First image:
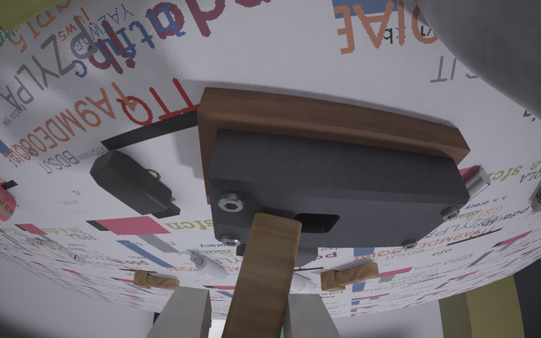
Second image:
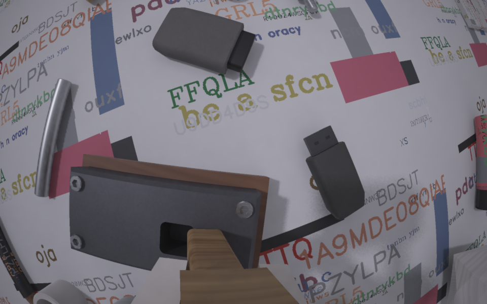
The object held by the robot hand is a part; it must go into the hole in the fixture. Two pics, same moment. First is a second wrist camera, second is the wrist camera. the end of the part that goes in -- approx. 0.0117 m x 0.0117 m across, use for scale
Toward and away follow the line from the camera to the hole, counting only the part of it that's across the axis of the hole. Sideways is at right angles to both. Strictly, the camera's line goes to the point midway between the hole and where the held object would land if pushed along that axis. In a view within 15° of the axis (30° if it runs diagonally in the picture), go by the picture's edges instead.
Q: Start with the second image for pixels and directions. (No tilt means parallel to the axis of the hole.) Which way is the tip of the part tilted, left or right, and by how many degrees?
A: Left, 10 degrees

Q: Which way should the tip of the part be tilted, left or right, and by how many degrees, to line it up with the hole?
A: Right, 10 degrees
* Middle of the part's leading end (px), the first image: [276, 226]
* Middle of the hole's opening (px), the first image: [313, 224]
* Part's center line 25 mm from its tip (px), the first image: [254, 322]
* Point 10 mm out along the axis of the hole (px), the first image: [315, 259]
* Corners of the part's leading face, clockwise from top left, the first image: [255, 211], [303, 221], [295, 239], [253, 230]
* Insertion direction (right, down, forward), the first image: [0.02, -0.79, 0.62]
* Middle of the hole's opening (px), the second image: [176, 240]
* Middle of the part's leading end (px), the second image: [204, 245]
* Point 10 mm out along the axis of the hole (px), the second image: [169, 250]
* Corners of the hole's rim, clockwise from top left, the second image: [160, 221], [194, 226], [192, 258], [159, 252]
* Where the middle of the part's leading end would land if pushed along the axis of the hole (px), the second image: [205, 244]
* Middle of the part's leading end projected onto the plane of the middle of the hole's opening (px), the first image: [276, 222]

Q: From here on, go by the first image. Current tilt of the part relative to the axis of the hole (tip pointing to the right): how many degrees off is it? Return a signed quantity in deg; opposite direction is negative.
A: 11

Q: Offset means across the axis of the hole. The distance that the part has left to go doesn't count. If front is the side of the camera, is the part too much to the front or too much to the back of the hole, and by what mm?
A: Too much to the front, 2.3 mm.

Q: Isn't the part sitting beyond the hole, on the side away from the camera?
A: No
